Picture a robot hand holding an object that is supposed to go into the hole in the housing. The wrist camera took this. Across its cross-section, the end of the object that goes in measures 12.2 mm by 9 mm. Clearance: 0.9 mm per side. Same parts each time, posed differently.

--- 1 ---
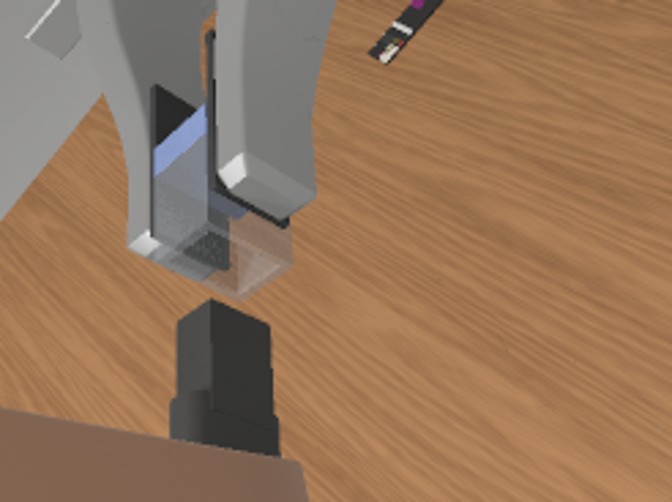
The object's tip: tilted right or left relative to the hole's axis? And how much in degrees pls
Right, 0.2 degrees
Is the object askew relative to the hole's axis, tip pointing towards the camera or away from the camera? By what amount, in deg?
Away, 0.1 degrees
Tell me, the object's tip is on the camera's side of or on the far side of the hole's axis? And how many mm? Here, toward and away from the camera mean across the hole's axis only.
0 mm
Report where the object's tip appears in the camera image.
(224, 322)
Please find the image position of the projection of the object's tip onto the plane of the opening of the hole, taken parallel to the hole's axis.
(222, 264)

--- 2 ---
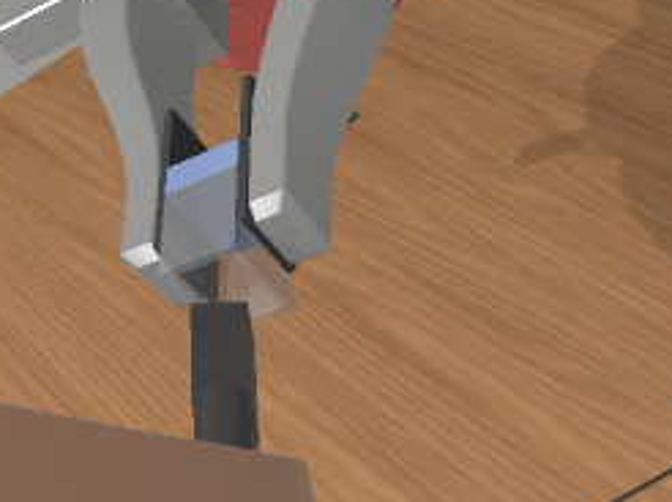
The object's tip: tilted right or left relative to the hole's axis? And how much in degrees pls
Left, 3.6 degrees
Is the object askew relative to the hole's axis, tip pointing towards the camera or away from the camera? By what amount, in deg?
Towards, 5.6 degrees
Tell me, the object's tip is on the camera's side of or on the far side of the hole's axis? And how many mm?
0 mm
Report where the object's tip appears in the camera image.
(223, 321)
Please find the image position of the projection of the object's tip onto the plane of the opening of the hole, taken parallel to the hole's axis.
(225, 292)

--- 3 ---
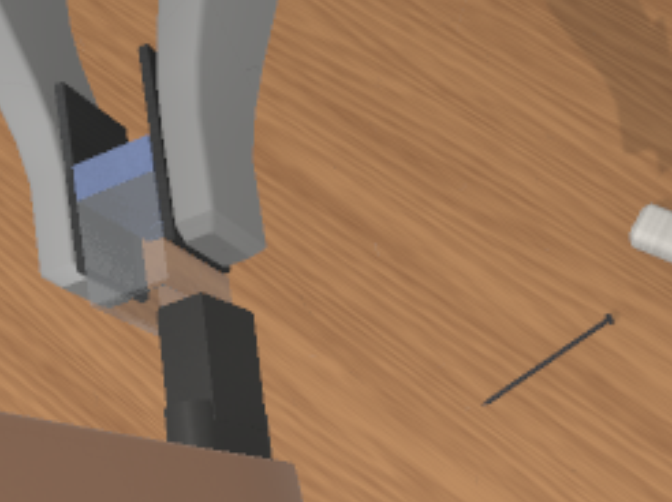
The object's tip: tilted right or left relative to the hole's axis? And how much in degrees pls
Right, 1.6 degrees
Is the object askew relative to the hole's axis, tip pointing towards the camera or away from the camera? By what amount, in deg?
Towards, 2.8 degrees
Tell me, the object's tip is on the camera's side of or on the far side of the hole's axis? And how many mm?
Camera's side, 5 mm
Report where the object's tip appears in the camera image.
(205, 309)
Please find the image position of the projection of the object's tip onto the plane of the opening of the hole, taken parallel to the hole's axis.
(203, 292)

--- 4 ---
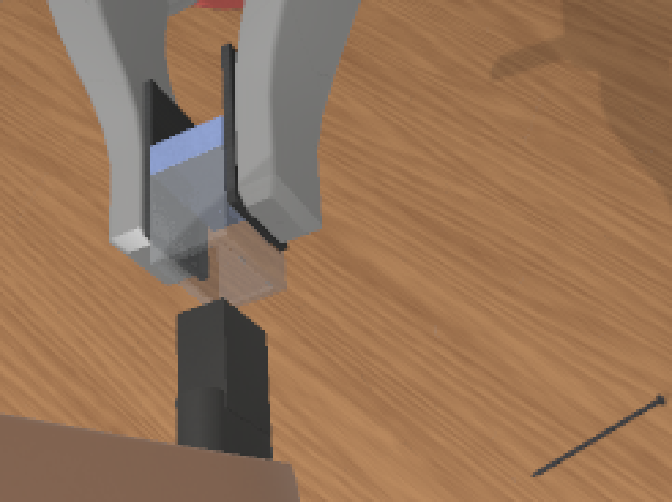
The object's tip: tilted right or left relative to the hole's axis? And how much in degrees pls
0.0 degrees
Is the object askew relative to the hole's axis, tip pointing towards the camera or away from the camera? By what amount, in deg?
0.0 degrees
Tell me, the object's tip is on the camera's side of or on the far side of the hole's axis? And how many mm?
0 mm
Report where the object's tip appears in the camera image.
(222, 322)
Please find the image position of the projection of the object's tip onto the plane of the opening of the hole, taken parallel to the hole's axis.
(221, 277)
